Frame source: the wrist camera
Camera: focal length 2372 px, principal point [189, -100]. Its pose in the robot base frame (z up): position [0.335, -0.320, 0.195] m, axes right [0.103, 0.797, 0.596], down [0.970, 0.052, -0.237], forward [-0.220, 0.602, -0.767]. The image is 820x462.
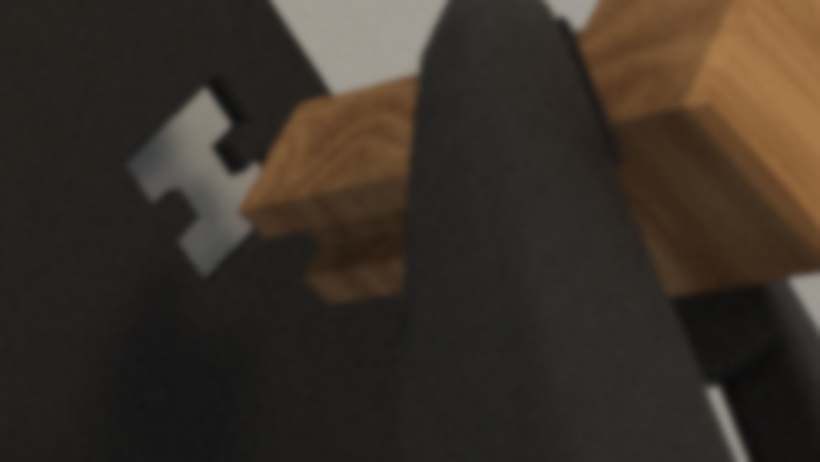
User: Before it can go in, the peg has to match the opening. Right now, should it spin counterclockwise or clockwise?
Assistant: clockwise
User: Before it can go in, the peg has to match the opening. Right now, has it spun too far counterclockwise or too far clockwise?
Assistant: counterclockwise
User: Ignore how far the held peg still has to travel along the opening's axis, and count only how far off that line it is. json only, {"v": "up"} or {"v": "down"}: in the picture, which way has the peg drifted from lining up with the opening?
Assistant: {"v": "down"}
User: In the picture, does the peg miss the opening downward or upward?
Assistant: It misses downward in the picture.
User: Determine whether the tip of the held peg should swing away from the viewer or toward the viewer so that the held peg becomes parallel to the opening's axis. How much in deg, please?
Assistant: 0°
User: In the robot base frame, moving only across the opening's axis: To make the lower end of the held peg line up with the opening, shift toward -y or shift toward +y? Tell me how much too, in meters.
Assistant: +y, 0.0037 m
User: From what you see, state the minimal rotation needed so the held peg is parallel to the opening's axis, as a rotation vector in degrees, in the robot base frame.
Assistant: [0, 0, 0]
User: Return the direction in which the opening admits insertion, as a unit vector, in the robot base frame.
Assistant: [0.00, 0.00, -1.00]
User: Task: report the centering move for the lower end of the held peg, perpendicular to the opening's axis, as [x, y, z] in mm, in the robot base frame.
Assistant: [-4.8, 3.7, 0.0]
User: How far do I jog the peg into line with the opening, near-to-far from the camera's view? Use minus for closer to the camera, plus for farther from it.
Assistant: +4.4 mm
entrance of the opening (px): [215, 179]
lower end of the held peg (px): [314, 203]
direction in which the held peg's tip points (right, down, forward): [-0.60, 0.24, 0.77]
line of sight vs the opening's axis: 38°
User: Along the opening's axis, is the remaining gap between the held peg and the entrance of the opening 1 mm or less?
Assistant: no
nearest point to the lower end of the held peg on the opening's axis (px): [340, 148]
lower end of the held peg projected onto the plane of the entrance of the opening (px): [189, 230]
